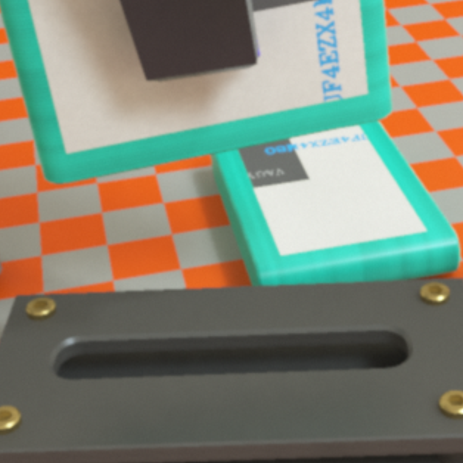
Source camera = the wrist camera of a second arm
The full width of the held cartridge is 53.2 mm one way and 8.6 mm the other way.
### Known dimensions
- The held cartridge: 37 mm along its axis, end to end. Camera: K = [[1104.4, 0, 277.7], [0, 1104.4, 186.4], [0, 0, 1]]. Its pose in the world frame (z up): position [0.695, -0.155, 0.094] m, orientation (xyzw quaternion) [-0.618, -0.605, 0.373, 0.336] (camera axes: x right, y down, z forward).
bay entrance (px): (229, 351)
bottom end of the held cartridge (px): (220, 140)
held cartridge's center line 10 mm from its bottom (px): (209, 80)
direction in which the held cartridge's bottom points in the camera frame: [0.12, 0.86, 0.49]
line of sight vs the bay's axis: 52°
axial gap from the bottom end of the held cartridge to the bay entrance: 29 mm
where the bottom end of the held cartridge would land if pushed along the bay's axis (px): (234, 295)
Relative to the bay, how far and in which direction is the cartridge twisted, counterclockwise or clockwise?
It's twisted 12° counterclockwise.
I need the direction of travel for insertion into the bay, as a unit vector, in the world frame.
[0.00, 0.00, -1.00]
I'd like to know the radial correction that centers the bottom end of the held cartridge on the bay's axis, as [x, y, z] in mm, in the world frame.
[14.6, 0.0, 0.0]
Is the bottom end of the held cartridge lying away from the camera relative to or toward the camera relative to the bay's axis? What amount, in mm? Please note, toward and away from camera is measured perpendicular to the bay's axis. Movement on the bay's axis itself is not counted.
away, 15 mm
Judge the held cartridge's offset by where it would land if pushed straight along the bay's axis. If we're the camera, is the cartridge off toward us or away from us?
away from us
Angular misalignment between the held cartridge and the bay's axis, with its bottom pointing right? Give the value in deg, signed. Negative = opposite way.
4
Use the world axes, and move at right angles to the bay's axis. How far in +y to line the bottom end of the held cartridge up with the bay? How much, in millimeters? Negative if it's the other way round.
0
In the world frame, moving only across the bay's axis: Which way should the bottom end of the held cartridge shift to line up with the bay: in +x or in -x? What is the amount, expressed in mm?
+x, 15 mm
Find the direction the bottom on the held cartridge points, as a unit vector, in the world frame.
[0.00, 0.07, -1.00]
